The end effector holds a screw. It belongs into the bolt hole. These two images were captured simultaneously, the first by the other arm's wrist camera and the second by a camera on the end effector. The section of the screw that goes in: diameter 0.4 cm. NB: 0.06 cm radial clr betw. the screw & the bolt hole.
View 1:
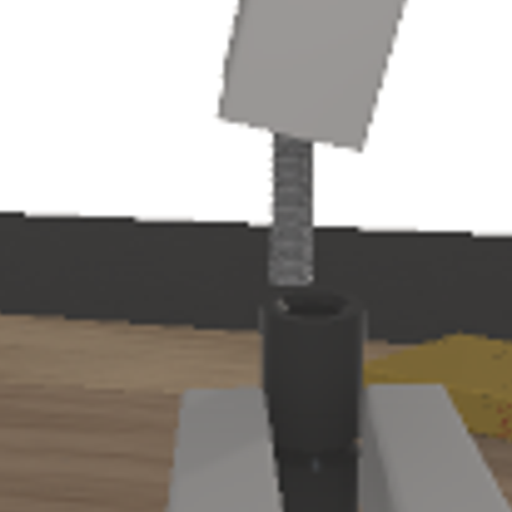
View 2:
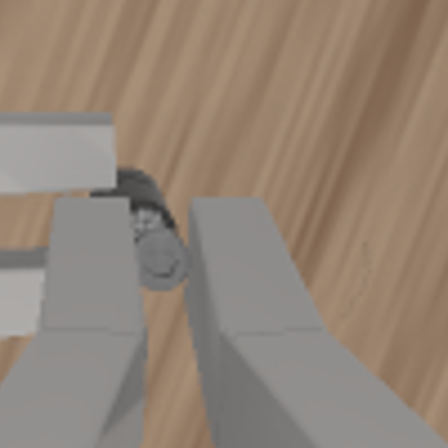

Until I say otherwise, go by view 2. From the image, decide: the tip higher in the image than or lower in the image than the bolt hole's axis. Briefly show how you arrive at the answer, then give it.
Tip at [145, 224], bolt hole at [137, 238]
Gap along the axis ≈ 2.1 mm
Pushed straight in, it lands at [144, 220]
Its miss has a component of 17.7 px up in the image
Scale that way ≈ 8.53 px/mm
Offset = 17.7 / 8.53 = 2.1 mm
Final answer: Higher
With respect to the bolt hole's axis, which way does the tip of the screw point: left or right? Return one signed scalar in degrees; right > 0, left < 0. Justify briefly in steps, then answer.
Tip at [145, 224]
20 mm back along its center line: [160, 262]
If it were straight, that would be at [160, 262]
The difference has a component of 0.0 px left
At about 9.84 px/mm, that's 0.0 / 9.84 = 0.0 mm
Its tail end leans asin(0.0 / 20) = 0° that way
Final answer: 0
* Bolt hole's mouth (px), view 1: [313, 304]
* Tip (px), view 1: [290, 279]
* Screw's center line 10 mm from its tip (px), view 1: [292, 174]
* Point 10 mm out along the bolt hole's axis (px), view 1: [315, 199]
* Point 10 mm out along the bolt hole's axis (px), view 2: [143, 257]
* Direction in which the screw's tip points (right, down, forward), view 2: [0.01, -0.22, 0.98]
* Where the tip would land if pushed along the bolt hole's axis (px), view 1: [290, 301]
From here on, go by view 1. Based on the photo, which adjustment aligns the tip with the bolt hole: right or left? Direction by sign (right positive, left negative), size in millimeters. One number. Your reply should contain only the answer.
2.1
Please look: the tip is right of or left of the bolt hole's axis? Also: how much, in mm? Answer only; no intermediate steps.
Left, 2.1 mm
